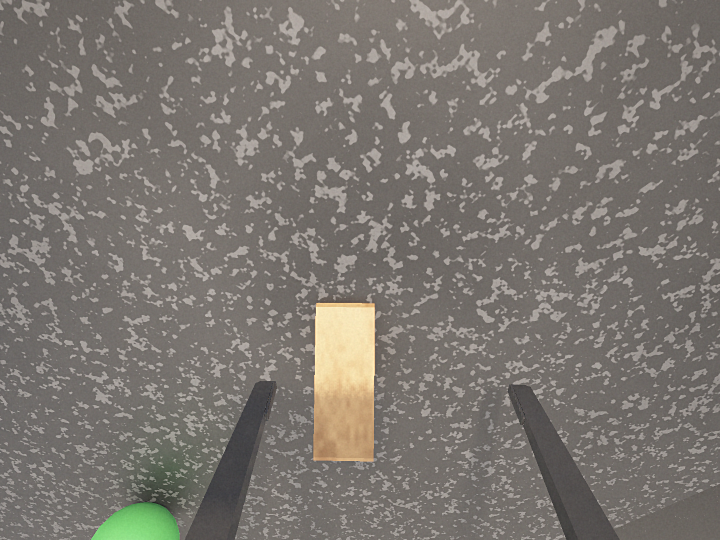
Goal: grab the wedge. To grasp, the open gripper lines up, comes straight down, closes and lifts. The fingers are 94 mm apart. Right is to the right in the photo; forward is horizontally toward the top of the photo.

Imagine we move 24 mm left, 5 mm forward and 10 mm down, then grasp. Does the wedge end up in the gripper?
Yes
